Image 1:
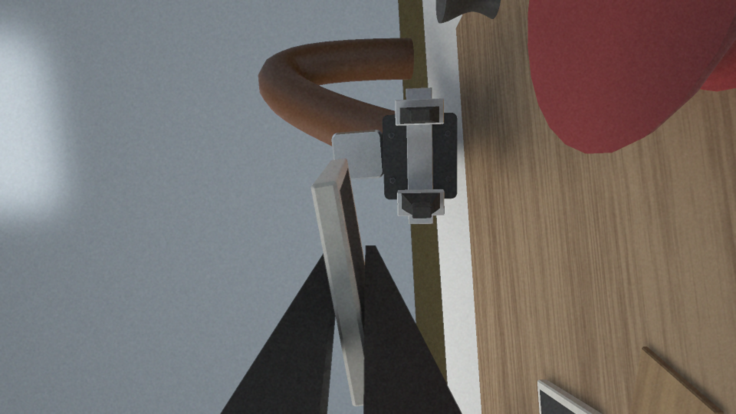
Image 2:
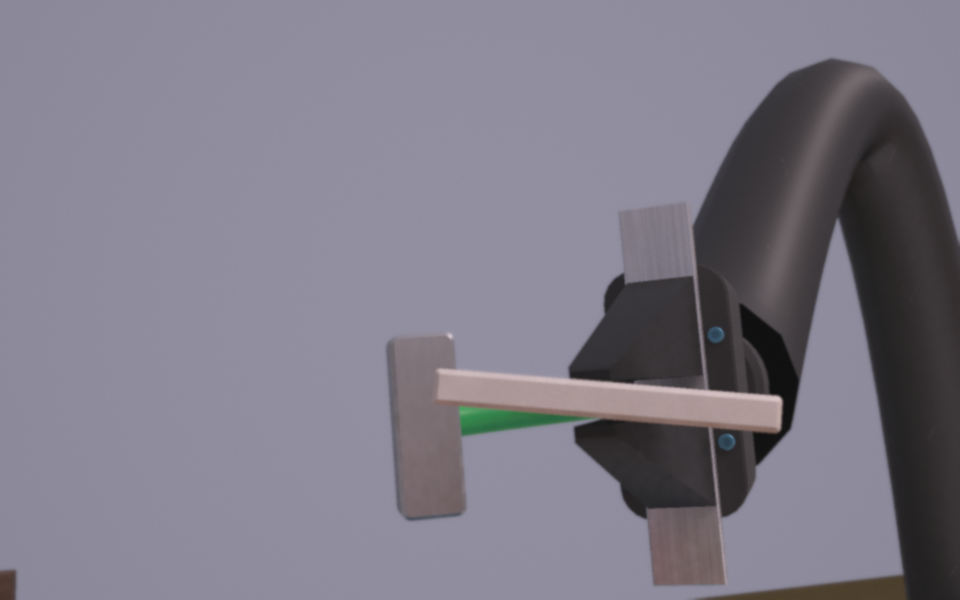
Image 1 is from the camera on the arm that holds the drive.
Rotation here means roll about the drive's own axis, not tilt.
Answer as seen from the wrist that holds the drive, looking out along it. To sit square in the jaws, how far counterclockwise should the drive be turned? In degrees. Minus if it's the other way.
-9.2

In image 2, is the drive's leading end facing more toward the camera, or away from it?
Toward

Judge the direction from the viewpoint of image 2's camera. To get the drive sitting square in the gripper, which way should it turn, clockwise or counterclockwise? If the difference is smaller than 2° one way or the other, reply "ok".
Counterclockwise
